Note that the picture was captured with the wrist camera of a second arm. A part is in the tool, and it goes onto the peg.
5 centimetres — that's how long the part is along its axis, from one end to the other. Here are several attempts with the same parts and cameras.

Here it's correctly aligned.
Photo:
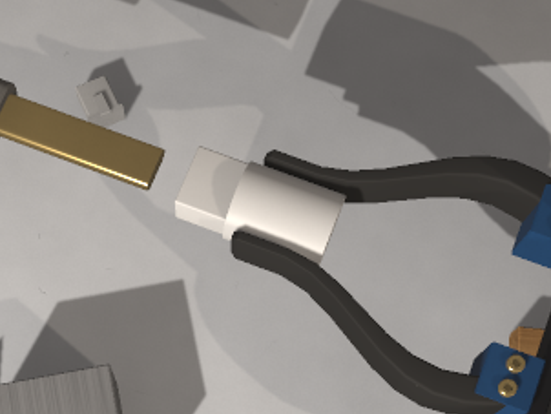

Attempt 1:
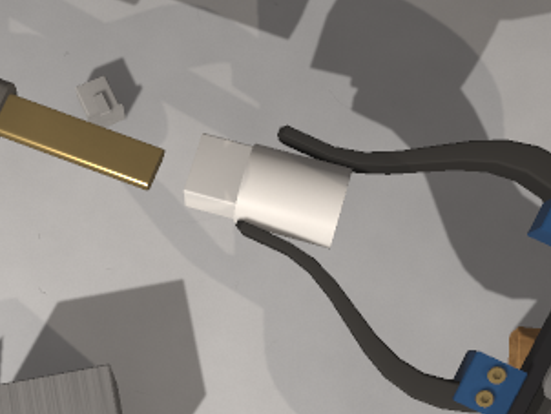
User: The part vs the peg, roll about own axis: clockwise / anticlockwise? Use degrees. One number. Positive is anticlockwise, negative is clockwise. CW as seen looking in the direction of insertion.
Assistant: 1.6
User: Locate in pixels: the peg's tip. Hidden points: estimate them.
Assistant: (156, 170)
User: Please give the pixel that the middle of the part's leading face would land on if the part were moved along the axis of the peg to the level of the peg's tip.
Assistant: (162, 158)

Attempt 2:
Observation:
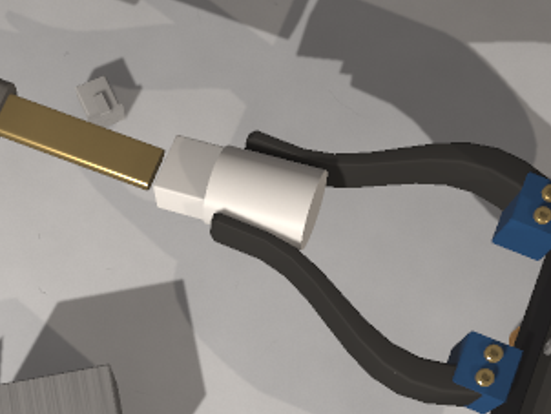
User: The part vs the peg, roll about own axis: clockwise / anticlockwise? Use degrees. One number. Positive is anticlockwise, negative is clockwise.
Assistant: -6.9
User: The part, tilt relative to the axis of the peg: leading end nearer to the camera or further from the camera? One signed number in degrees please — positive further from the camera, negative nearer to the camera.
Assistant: 5.3
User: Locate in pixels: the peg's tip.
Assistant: (156, 170)
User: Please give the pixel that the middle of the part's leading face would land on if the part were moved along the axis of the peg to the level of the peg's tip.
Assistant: (155, 167)

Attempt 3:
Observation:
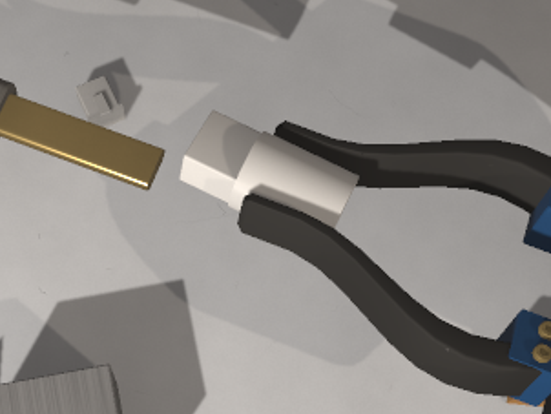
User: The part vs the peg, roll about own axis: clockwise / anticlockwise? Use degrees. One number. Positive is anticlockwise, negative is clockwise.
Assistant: -13.7
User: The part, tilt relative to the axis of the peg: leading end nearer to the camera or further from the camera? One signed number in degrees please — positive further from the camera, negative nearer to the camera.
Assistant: -0.5
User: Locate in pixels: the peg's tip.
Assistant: (156, 170)
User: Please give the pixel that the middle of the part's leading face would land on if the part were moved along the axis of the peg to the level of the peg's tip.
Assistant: (160, 131)

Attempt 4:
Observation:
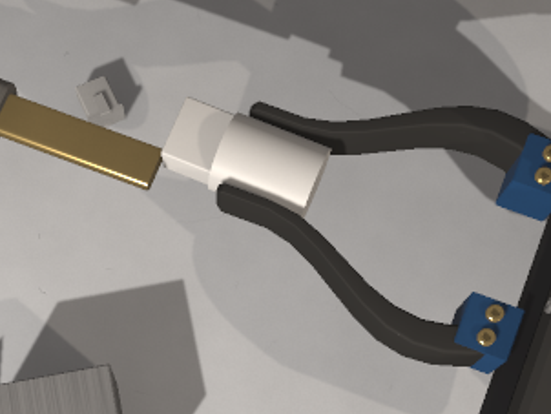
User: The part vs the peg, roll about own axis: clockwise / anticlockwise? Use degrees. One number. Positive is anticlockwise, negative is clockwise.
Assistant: 5.0
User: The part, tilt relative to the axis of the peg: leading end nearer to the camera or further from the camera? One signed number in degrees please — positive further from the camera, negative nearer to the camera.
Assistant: 1.0
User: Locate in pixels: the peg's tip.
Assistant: (156, 170)
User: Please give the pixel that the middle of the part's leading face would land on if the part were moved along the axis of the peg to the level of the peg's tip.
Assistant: (173, 131)

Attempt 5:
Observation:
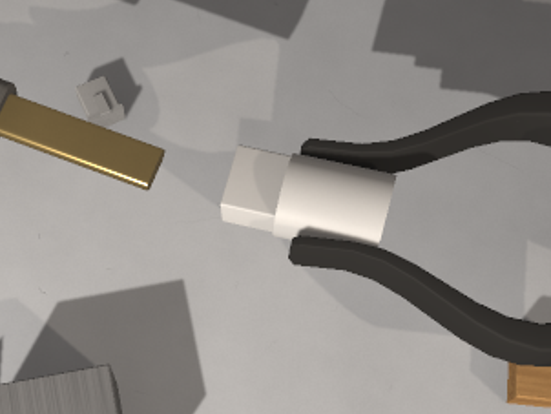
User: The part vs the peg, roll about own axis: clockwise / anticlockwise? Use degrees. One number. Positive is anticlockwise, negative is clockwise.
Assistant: 0.0
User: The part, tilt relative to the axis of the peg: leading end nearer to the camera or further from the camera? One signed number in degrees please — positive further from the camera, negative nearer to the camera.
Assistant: 1.2
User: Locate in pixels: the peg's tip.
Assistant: (156, 170)
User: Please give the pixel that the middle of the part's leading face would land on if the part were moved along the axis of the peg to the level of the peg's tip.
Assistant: (155, 155)

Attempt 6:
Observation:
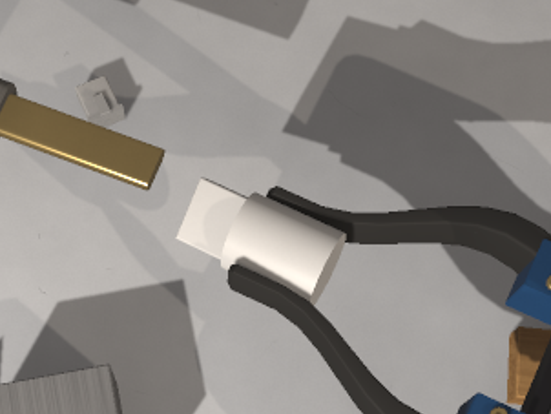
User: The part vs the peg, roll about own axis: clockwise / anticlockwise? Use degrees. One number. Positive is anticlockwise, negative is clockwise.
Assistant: 26.4
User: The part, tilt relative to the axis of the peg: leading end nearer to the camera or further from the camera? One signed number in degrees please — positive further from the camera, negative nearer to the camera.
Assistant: 8.4
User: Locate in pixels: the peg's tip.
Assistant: (156, 170)
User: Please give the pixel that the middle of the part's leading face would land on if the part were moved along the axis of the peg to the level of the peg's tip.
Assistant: (151, 193)

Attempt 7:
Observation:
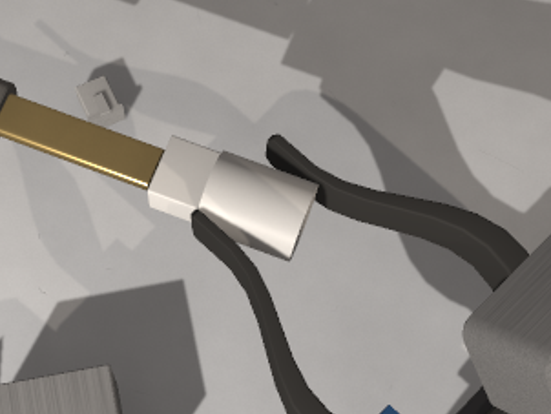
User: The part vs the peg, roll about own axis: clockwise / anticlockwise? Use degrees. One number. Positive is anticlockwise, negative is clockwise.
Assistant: 0.0
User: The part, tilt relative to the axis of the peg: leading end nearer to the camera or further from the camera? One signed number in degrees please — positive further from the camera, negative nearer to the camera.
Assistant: -0.1
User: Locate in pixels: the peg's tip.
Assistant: (156, 170)
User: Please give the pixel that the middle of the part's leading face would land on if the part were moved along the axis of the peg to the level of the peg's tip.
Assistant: (156, 169)
